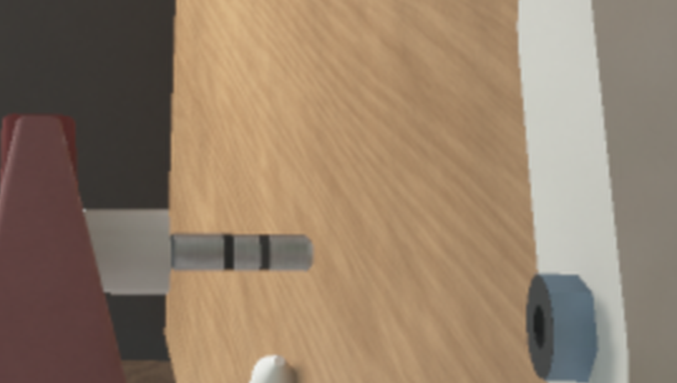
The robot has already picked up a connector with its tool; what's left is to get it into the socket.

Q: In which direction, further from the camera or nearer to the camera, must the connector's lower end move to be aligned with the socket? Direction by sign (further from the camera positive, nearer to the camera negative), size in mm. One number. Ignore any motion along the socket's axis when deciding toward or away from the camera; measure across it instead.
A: 4

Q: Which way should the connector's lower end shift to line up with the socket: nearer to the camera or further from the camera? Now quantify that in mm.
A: Further, 4 mm

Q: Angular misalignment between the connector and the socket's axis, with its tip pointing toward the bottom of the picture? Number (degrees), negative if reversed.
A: -1

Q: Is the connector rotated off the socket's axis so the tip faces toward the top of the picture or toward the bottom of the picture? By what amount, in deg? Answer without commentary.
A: Up, 1 deg
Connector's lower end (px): [311, 252]
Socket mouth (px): [539, 326]
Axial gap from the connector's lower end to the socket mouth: 23 mm
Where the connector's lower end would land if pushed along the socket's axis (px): [549, 259]
